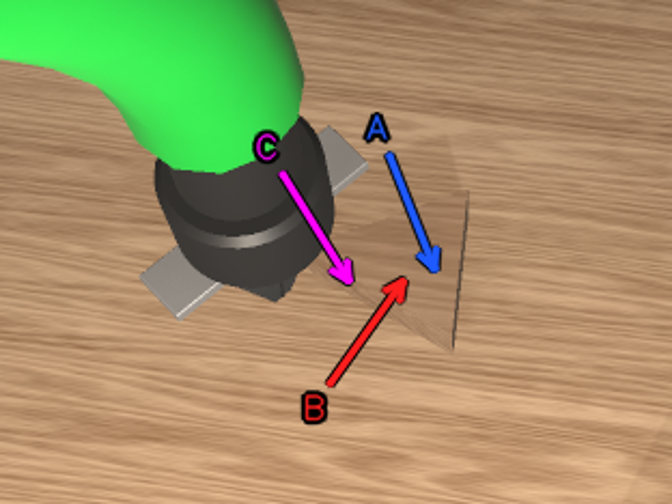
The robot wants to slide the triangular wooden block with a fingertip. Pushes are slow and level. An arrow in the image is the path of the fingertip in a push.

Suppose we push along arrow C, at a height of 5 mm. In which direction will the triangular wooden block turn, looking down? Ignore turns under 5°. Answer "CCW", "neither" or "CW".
CCW
